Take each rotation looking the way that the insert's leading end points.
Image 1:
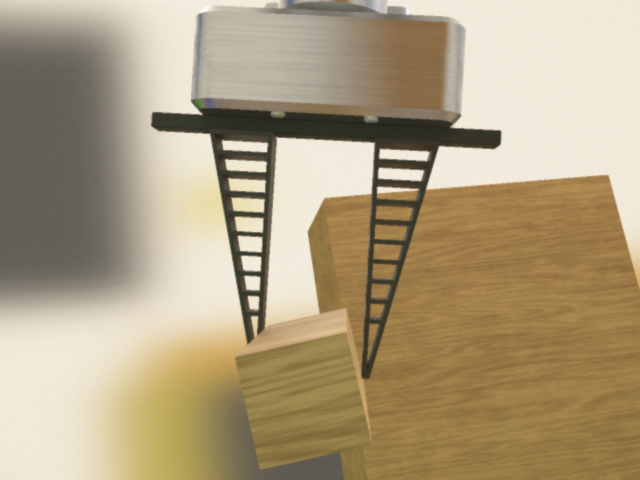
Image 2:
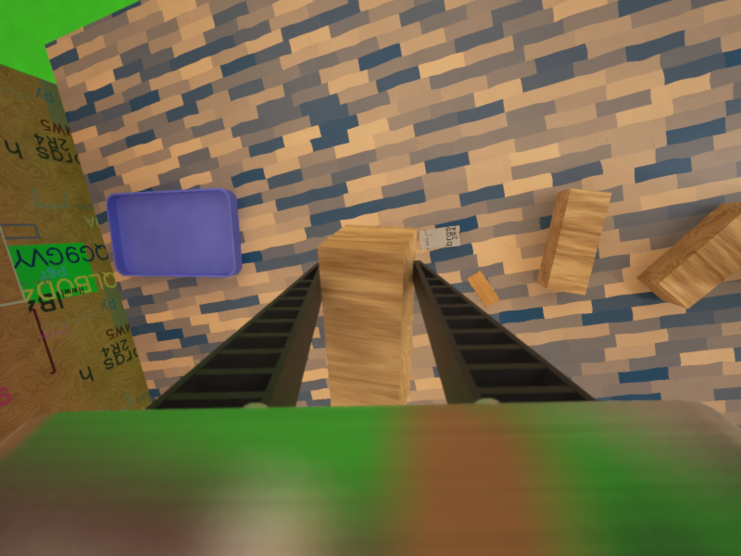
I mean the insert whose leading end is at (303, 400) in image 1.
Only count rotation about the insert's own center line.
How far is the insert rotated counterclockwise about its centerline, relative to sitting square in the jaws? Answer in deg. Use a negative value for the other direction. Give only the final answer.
-16
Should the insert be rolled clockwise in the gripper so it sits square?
No
